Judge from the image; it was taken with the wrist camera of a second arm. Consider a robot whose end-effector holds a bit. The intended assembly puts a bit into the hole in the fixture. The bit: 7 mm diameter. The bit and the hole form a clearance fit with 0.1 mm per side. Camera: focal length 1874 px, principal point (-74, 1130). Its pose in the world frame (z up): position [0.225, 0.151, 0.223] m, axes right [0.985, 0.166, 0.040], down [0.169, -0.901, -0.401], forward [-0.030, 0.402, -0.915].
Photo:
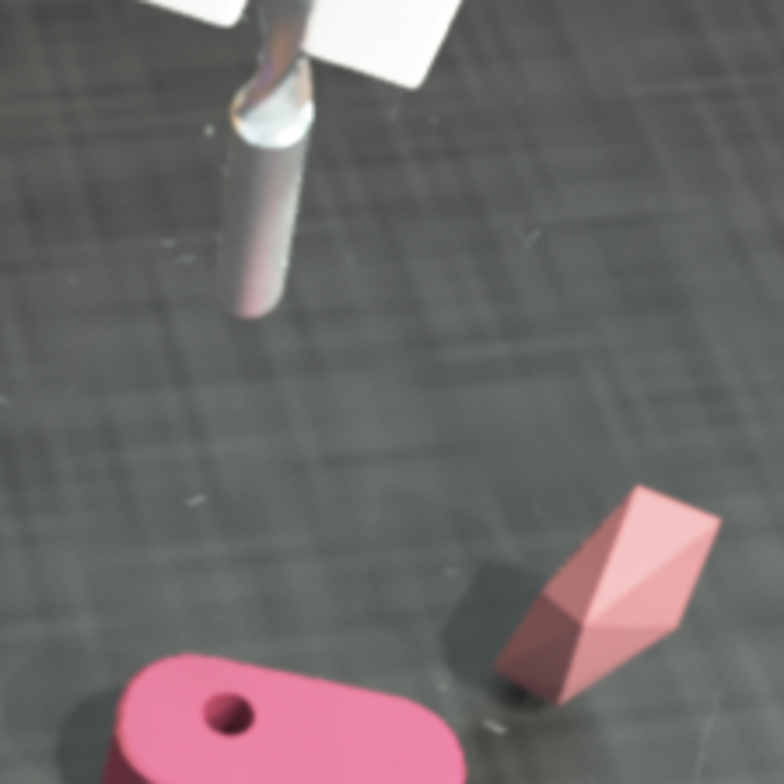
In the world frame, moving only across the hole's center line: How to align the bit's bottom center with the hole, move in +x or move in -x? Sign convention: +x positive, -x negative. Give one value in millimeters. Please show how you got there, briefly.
Move right ≈ 11.1 mm, along [0.99, -0.11, 0.00]
Move away from the camera ≈ -3.8 mm, along [0.11, 0.99, 0.00]
x: 11.1 × 0.99 + -3.8 × 0.11 = 10.6 mm
Final answer: 10.6
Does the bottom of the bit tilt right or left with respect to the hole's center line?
right
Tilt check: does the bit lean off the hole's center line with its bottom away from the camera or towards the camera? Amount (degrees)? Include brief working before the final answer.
If it were straight, the bit would be seen about 49° from end-on
It's seen about 32° from end-on
Its top leans 49 - 32 = 17° towards the camera, so its bottom points away from the camera
Final answer: 17 deg away
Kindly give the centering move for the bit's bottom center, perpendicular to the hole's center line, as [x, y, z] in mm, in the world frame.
[10.6, -5.0, 0.0]
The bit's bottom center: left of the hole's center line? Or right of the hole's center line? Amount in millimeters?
11.1 mm left
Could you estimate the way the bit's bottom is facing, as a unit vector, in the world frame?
[0.08, 0.29, -0.95]
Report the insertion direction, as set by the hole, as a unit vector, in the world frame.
[0.00, 0.00, -1.00]
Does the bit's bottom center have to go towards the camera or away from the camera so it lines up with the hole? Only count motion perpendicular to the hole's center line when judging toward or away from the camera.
towards
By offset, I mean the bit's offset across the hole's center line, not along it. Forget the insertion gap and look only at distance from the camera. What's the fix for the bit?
Move it toward the camera.
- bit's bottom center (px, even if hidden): (247, 289)
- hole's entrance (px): (228, 714)
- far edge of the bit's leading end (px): (254, 265)
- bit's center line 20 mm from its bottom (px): (264, 166)
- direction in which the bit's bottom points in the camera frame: [0.09, 0.13, 0.99]
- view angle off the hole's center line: 38 deg
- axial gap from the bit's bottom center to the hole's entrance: 63.6 mm
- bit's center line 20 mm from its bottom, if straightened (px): (289, 117)
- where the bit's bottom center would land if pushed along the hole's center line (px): (154, 671)
